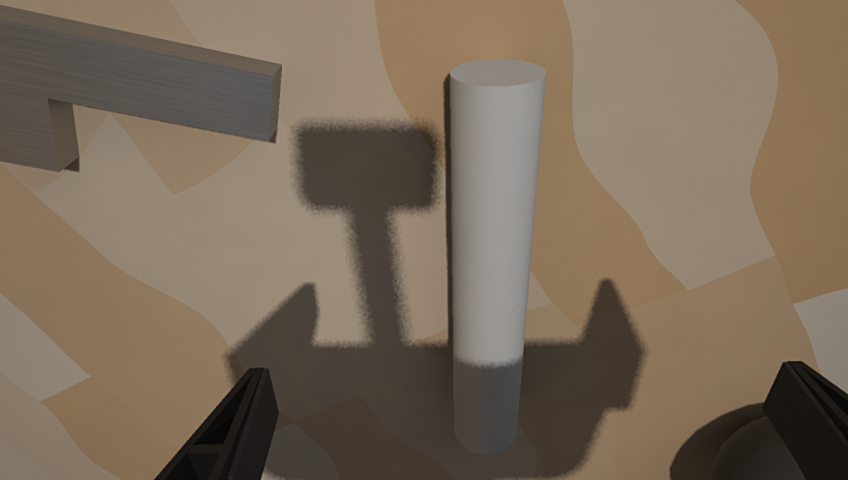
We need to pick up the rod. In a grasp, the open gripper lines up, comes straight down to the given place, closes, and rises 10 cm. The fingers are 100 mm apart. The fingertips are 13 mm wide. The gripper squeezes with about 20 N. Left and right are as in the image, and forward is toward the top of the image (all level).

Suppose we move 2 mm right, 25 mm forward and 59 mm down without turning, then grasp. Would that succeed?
No
